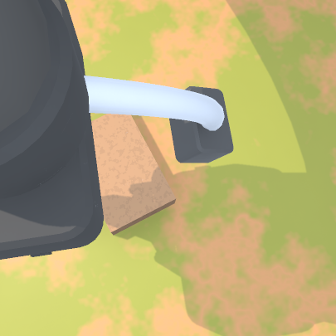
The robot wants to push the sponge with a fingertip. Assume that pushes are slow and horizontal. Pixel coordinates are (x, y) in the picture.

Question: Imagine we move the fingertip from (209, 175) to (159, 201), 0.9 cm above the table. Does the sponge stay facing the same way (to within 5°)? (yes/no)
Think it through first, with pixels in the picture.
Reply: In the picture, it goes mostly left.
The center of mass is at (119, 170).
The push's line passes below the center of mass.
Pushing left, below the center of mass, turns it clockwise.
Answer: no
